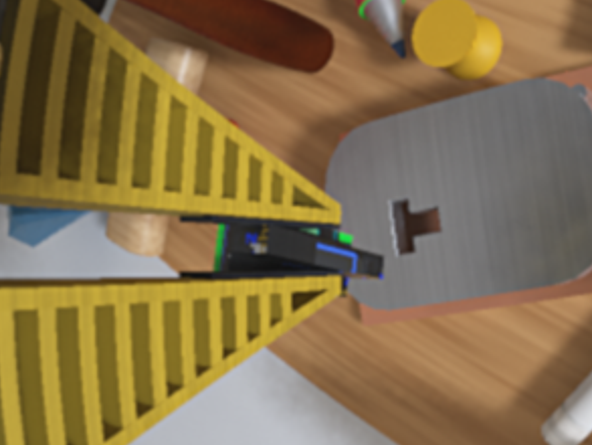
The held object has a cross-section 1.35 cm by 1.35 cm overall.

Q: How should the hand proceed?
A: Tilt the held object's rear end 10° down in the image, pivoting on its tip. Turn it 10° counterclockwise, as seen from its rear end. Move the held object 10.5 mm up in the image and 12.1 mm farther from the camera. Then guide it straight in.
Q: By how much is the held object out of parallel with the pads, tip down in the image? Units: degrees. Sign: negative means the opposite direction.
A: 9
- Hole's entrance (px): (415, 223)
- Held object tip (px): (358, 267)
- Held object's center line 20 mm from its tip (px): (297, 252)
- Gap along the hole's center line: 44.9 mm
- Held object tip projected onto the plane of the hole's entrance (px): (453, 261)
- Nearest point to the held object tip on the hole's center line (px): (315, 218)
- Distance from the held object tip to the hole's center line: 16.0 mm
